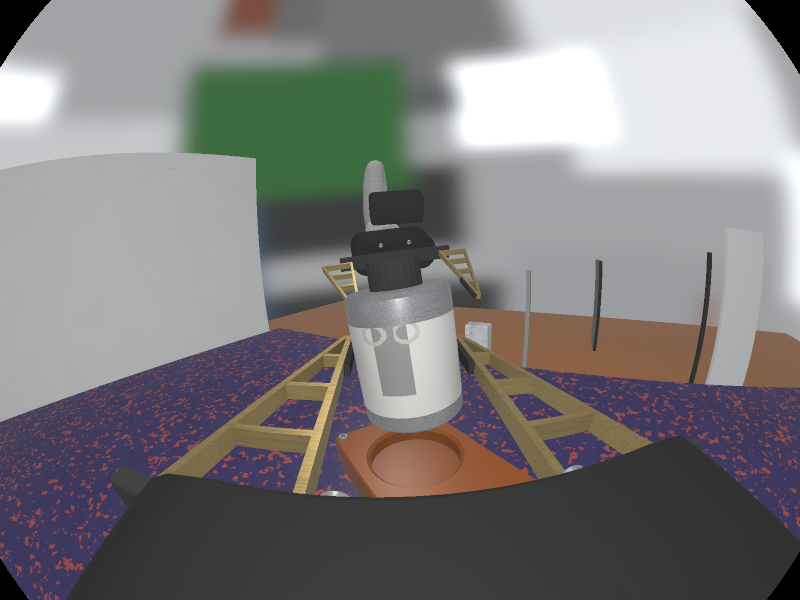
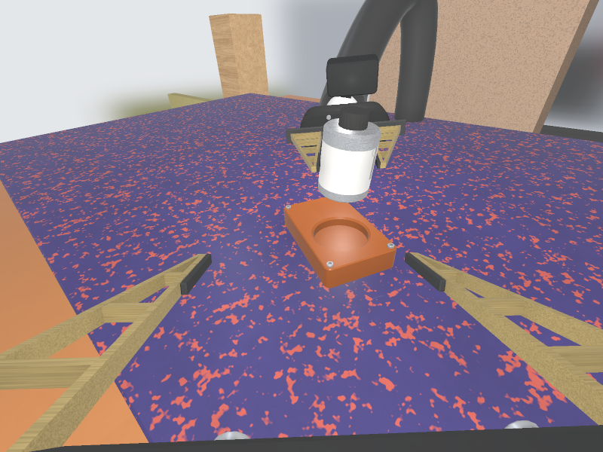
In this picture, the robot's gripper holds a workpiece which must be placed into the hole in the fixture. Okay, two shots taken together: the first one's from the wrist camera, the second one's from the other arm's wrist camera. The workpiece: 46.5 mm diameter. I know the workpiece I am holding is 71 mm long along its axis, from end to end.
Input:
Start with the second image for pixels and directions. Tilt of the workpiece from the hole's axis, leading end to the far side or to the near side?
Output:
far side
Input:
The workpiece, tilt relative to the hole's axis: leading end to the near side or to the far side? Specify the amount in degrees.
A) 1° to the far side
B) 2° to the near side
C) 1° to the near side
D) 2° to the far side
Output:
D
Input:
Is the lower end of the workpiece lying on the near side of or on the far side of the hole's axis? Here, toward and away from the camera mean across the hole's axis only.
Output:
far side
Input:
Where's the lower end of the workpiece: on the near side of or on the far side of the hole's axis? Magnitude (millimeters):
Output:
far side, 12.3 mm
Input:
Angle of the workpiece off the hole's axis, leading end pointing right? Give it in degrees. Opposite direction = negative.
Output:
-5
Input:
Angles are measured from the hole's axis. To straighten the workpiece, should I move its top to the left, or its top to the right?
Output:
Top to the left
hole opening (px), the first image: (415, 453)
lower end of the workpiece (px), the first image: (415, 408)
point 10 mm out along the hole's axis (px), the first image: (414, 440)
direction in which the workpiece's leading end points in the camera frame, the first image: [0.15, 0.97, 0.18]
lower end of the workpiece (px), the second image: (342, 190)
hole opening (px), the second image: (340, 232)
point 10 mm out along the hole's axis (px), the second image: (341, 223)
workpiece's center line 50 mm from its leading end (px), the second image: (350, 137)
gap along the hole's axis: 39.2 mm
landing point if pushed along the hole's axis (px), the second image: (340, 225)
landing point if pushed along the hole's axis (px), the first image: (417, 466)
